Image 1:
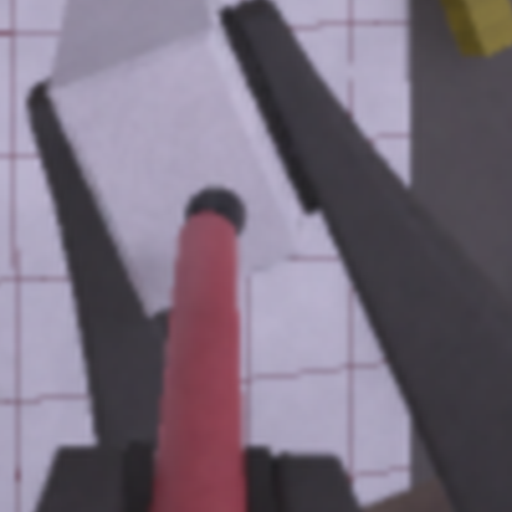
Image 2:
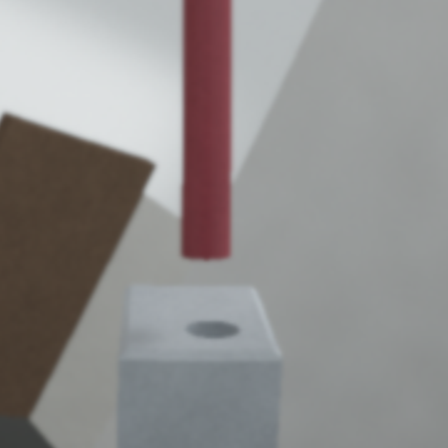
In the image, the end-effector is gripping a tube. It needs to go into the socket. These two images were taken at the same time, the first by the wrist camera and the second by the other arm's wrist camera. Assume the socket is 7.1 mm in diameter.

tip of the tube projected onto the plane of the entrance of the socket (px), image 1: [203, 215]
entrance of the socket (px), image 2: [212, 329]
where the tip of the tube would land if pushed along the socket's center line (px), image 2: [203, 327]
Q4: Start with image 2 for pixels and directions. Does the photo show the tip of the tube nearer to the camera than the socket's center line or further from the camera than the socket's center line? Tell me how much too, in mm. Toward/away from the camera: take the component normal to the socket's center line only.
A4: 0.5 mm further
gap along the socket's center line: 9.8 mm
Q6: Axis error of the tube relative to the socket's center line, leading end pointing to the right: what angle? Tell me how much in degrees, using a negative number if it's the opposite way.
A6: 1
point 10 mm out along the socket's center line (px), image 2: [215, 255]
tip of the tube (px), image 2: [205, 255]
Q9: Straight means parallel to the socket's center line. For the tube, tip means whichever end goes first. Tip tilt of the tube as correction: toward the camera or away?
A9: As correction, the tip should be tilted 4° away from the camera.
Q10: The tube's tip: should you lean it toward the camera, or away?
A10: away
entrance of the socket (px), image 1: [215, 216]
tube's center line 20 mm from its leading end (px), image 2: [207, 99]
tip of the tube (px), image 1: [207, 241]
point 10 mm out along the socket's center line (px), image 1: [219, 242]
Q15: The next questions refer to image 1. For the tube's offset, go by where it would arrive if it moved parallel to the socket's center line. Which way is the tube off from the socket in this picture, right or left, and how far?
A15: Left, 1.3 mm
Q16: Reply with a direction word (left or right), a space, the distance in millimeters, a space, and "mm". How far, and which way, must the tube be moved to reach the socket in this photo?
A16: right 1.3 mm
